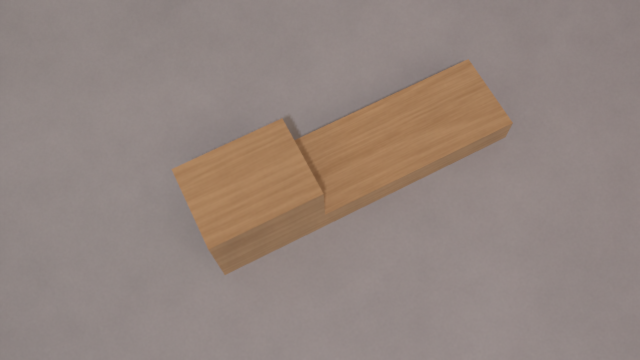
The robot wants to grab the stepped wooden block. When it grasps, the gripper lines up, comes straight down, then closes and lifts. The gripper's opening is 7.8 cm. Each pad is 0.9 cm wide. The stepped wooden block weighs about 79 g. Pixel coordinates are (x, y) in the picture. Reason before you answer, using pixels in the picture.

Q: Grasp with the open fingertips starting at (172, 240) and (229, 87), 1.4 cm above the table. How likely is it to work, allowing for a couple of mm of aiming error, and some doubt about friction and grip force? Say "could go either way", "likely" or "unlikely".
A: Way in: clear.
The fingers overlap it by 2.6 cm from their tips.
They only catch its edge, so the first finger pushes it aside.
Answer: unlikely
